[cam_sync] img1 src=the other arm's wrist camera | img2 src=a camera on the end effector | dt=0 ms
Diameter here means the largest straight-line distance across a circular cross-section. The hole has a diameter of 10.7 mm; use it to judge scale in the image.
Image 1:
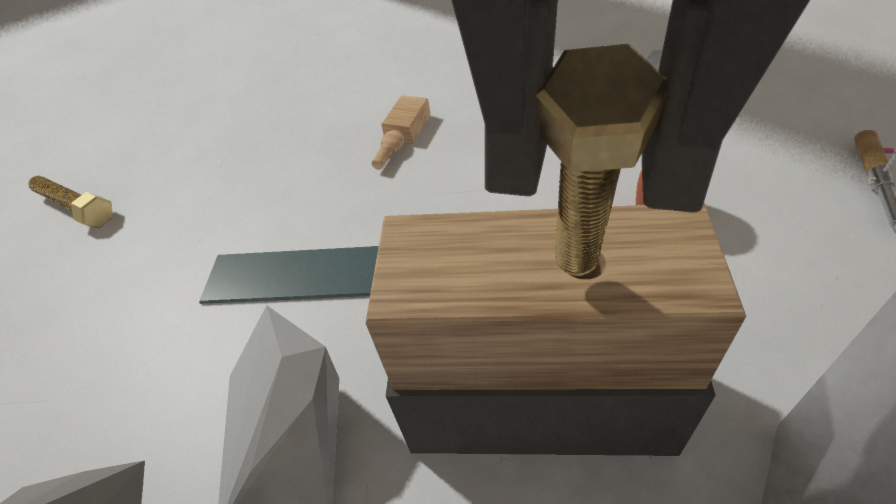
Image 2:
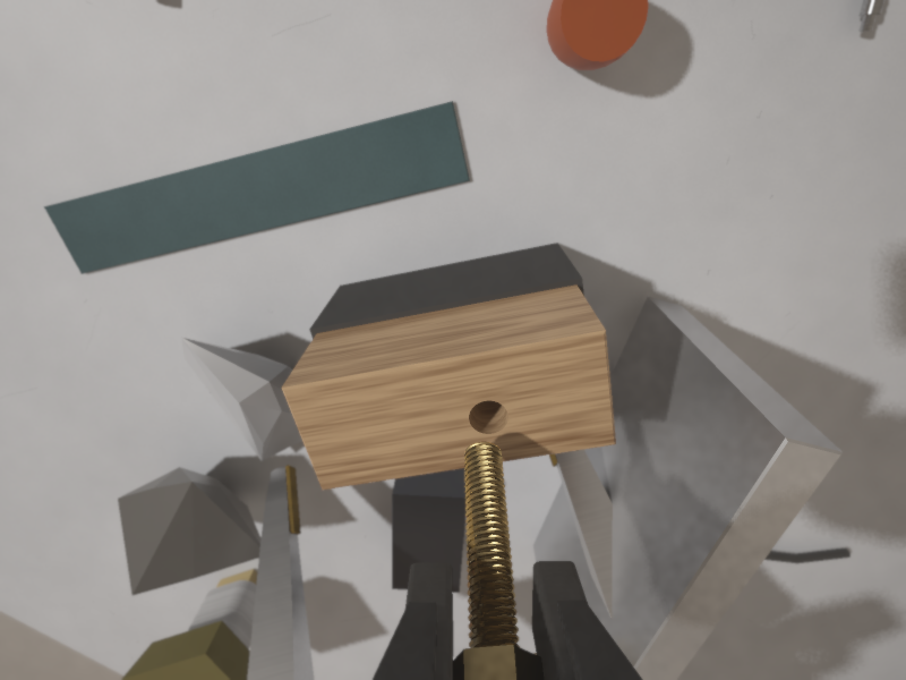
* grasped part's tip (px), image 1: (576, 256)
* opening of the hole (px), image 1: (583, 262)
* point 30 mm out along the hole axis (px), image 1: (595, 169)
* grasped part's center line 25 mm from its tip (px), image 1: (585, 201)
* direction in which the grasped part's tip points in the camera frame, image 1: [0.15, 0.42, 0.90]
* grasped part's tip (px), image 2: (482, 452)
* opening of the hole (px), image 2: (488, 417)
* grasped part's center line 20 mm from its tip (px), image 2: (487, 524)
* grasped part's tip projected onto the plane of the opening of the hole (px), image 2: (481, 433)
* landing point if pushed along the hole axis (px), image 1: (574, 278)
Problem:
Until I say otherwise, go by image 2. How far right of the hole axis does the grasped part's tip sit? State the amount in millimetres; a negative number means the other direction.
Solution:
-2.1
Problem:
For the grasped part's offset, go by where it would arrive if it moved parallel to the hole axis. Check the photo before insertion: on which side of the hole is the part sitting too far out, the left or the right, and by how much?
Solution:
The left, 2.1 mm
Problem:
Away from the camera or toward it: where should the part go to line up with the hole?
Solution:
Toward it
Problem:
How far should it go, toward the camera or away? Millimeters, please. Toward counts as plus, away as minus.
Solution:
+5.2 mm
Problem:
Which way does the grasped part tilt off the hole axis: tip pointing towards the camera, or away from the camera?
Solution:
towards
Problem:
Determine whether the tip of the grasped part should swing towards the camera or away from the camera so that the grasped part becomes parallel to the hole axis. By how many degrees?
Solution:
16° away
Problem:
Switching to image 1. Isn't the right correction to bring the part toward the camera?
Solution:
No
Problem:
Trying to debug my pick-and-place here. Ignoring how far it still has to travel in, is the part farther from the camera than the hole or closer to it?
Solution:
Closer
